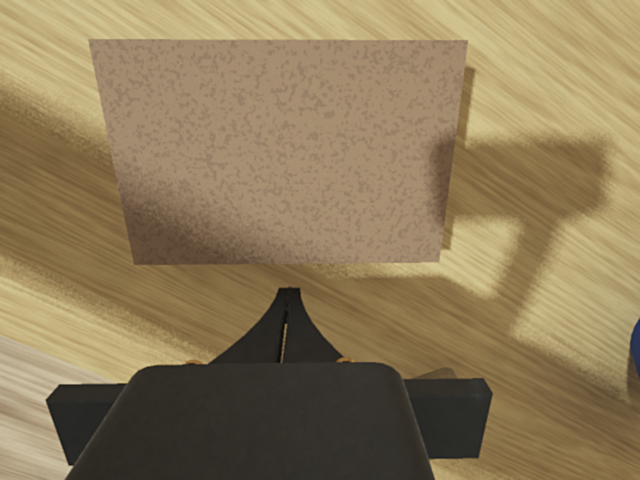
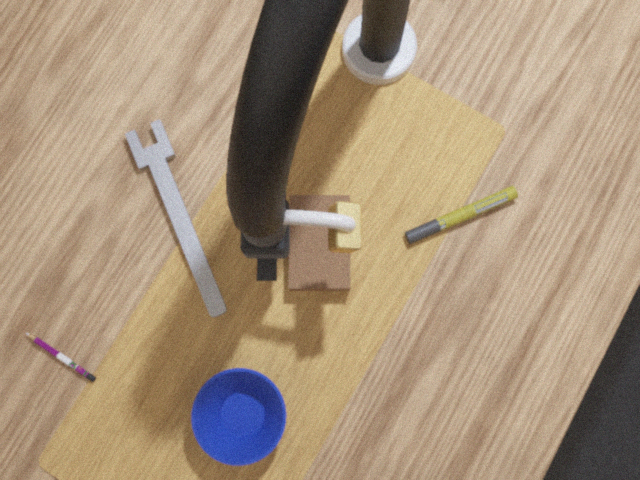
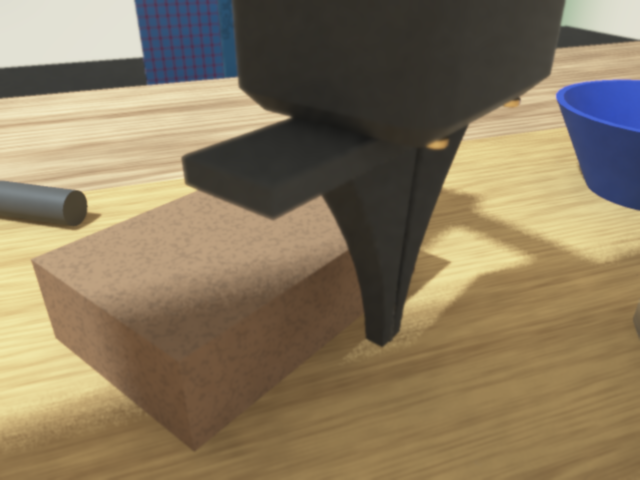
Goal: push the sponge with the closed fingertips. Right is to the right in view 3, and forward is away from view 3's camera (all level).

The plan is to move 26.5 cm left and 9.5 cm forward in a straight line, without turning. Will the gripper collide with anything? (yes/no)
yes
